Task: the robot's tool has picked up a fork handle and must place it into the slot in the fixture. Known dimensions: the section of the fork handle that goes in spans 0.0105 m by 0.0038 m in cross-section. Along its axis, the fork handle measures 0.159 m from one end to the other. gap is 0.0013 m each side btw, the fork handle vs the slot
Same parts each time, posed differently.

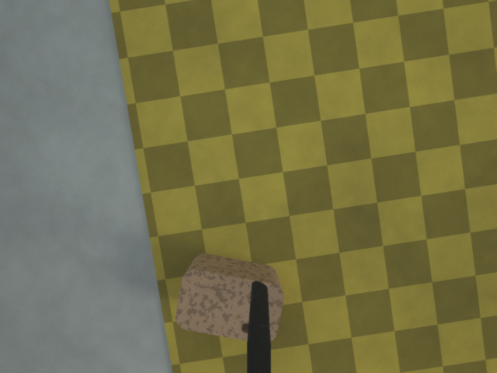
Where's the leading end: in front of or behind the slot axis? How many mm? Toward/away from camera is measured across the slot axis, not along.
in front, 32.9 mm
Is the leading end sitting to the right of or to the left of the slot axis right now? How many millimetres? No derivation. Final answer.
right, 7.6 mm
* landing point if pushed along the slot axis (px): [259, 279]
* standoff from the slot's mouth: 6.3 mm

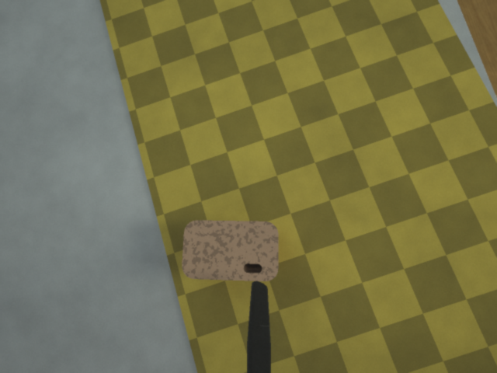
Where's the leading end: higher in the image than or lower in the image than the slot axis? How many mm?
lower, 7.5 mm
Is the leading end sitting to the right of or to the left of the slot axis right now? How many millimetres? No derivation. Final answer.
right, 5.3 mm
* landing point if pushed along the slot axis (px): [260, 279]
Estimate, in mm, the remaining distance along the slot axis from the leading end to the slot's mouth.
Can't tell exactly when looking along the axis: probably 10 to 31 mm. A look from the side would help.

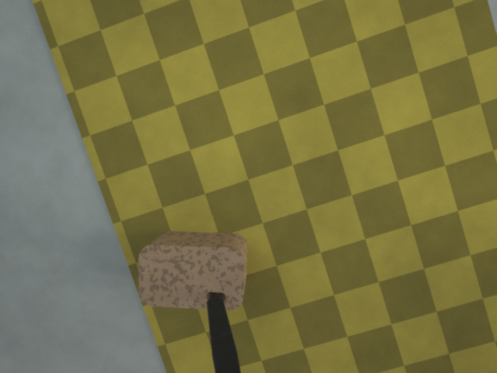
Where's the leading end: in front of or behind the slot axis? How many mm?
0.0 mm
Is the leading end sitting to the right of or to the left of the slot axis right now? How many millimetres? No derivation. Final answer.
left, 0.2 mm
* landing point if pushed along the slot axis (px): [215, 296]
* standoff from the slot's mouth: 3.7 mm

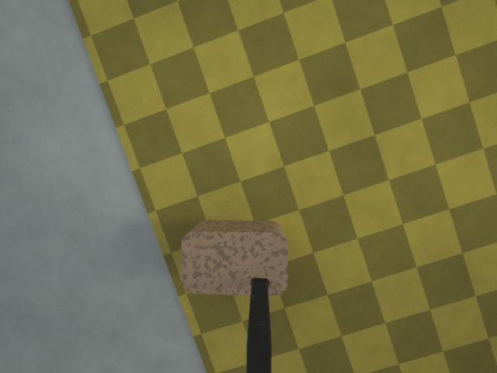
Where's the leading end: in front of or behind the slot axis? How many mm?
0.0 mm
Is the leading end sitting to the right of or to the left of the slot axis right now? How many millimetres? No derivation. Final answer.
0.0 mm
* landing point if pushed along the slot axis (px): [259, 282]
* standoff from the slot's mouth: 1.3 mm
